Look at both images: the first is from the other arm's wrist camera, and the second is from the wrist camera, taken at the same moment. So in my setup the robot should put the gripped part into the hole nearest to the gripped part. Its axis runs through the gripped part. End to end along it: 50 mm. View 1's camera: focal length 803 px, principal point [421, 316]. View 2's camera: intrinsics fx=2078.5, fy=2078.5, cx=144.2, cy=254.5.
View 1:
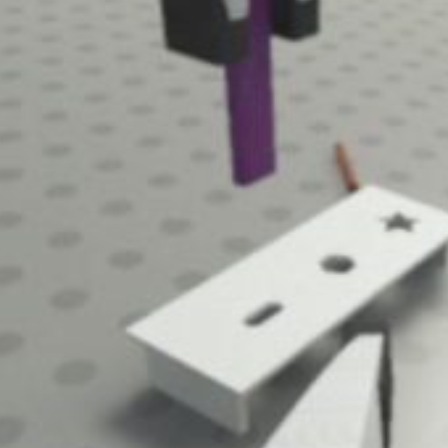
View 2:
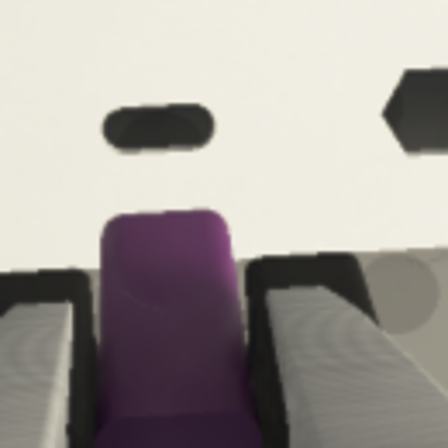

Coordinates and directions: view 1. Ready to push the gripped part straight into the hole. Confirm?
Yes. It's lined up and straight, so guide it straight in.
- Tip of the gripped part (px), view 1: [255, 176]
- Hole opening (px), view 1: [263, 314]
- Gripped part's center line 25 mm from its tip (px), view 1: [248, 70]
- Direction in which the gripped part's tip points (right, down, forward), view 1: [-0.07, 0.81, 0.58]
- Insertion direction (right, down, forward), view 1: [-0.07, 0.81, 0.58]
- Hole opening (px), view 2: [158, 129]
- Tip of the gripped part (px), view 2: [164, 235]
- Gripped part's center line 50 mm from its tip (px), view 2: [178, 443]
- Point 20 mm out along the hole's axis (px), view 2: [161, 179]
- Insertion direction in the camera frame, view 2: [-0.01, -0.33, 0.94]
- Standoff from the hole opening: 39.7 mm
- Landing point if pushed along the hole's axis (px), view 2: [158, 126]
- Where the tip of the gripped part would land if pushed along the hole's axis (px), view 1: [262, 313]
